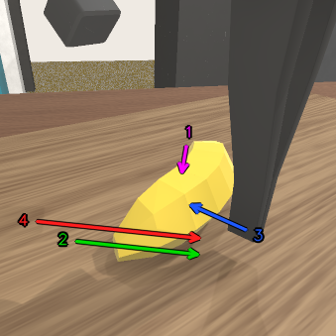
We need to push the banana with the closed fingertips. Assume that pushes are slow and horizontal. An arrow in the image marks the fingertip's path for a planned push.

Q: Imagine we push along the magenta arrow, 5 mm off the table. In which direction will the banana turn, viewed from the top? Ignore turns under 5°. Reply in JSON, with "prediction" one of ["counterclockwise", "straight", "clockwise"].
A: {"prediction": "straight"}
